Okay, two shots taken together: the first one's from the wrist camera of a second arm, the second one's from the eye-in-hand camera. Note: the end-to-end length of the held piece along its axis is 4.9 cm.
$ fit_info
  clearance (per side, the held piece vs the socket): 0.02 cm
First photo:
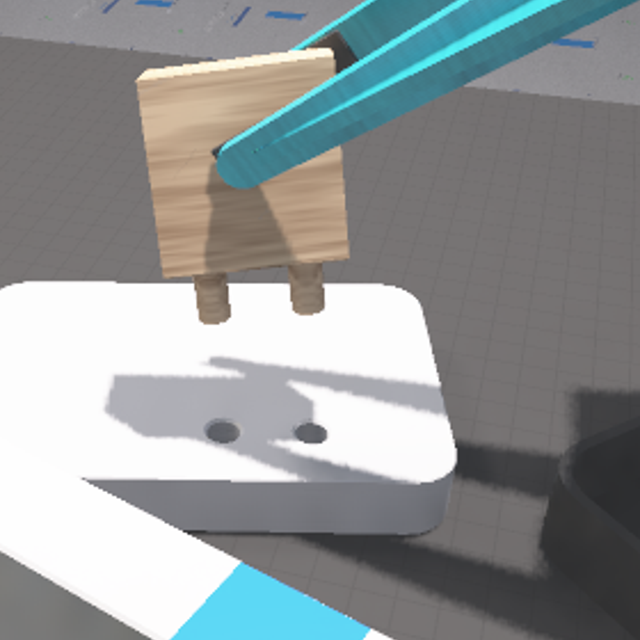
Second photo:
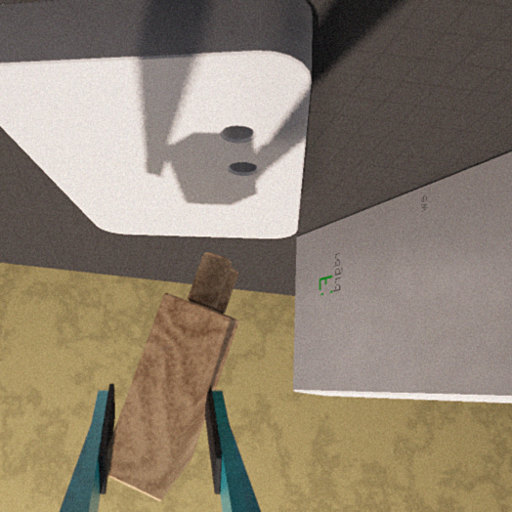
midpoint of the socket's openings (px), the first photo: x=267, y=430
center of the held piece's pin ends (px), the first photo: x=261, y=315
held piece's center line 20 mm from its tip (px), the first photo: x=251, y=217
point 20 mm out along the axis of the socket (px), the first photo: x=271, y=355
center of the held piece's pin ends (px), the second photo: x=222, y=262
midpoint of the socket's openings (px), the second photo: x=240, y=153
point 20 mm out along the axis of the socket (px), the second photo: x=236, y=229
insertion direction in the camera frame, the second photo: [0.10, -0.95, 0.30]
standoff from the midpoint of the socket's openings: 2.8 cm
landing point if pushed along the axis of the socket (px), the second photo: x=229, y=156
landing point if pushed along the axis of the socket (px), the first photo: x=257, y=422
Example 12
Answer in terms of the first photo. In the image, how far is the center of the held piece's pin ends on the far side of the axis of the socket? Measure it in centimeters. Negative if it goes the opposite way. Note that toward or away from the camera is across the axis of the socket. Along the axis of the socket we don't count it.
0.3
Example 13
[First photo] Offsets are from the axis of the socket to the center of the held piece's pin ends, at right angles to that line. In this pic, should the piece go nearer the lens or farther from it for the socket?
Nearer
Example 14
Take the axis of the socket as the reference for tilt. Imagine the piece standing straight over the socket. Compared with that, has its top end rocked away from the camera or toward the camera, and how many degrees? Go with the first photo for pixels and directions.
Away from the camera, 16 degrees.
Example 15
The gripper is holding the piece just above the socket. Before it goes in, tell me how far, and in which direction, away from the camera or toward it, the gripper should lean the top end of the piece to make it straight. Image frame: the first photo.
16 degrees, toward the camera
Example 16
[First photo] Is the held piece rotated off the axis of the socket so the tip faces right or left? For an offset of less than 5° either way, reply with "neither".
right
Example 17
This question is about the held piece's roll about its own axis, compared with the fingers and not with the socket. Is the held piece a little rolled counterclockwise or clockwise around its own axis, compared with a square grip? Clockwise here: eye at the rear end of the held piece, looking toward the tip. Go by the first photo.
counterclockwise
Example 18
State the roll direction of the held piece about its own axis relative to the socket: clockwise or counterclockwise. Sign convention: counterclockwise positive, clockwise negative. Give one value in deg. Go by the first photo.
-1
